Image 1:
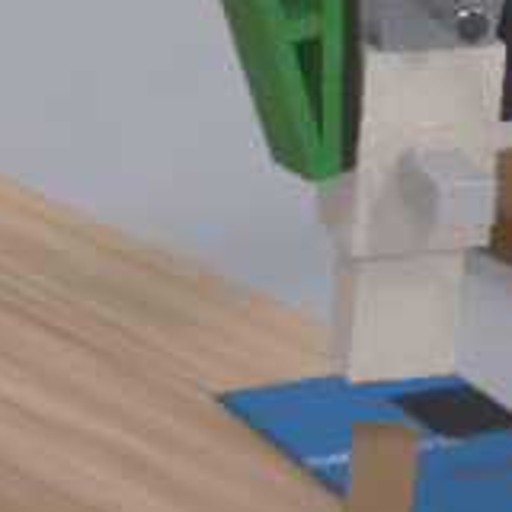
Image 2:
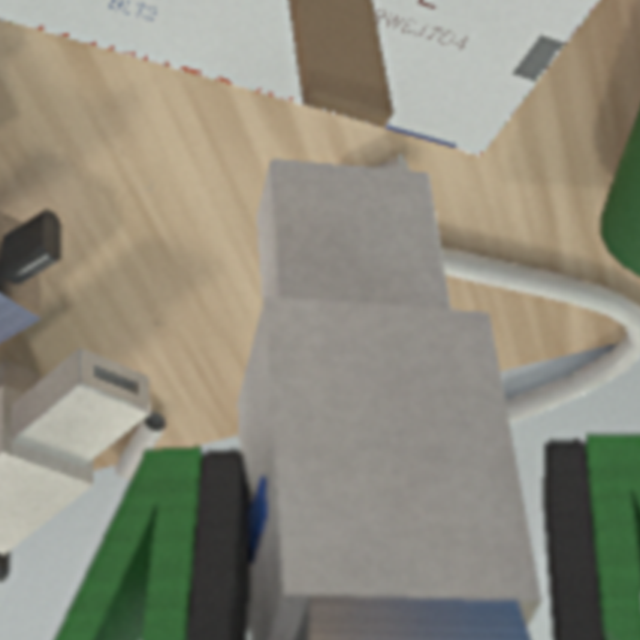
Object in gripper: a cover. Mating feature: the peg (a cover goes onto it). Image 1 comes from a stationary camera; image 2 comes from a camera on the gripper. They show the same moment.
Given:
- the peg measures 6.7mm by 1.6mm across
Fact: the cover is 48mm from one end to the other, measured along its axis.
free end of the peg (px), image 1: x=386, y=422
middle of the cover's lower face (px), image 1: x=390, y=368
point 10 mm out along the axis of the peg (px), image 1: x=397, y=332
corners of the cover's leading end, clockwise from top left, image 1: x=327, y=361, x=430, y=352, x=453, y=375, x=348, y=385
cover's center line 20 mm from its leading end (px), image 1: x=404, y=181
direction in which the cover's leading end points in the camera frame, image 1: [-0.03, 0.92, 0.39]
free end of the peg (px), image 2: x=349, y=112
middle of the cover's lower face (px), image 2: x=342, y=193
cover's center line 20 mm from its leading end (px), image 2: x=368, y=425
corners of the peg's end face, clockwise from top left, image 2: x=315, y=98, x=387, y=119, x=382, y=126, x=310, y=106
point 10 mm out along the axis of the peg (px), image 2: x=366, y=215
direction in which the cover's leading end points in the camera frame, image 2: [-0.10, -0.75, 0.66]
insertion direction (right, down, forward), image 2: [-0.13, -0.76, 0.64]
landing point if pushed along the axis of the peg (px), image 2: x=331, y=126
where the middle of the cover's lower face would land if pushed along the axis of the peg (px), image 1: x=383, y=428

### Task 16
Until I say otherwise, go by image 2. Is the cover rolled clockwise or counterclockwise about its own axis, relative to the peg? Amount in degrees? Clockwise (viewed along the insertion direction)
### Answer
15 deg counterclockwise

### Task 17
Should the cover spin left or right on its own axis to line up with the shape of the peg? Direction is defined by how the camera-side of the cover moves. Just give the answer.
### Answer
right

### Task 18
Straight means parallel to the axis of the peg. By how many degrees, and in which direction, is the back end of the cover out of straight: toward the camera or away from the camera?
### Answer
2°, toward the camera

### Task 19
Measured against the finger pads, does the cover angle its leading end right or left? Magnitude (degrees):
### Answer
6 deg left

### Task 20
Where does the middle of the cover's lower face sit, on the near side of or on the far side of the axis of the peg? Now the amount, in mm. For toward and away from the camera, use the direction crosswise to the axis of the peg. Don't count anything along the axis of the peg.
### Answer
1 mm to the far side

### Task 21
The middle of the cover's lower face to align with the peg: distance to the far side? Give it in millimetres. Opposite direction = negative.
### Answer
-1

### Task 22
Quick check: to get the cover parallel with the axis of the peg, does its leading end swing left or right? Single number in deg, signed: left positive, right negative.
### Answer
2

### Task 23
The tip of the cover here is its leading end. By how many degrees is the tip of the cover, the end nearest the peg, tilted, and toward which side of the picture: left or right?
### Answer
2° to the right

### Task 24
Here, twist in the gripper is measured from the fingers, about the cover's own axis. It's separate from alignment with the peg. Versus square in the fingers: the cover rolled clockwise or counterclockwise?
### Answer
clockwise

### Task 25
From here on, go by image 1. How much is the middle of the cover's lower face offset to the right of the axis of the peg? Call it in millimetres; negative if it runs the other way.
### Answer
0
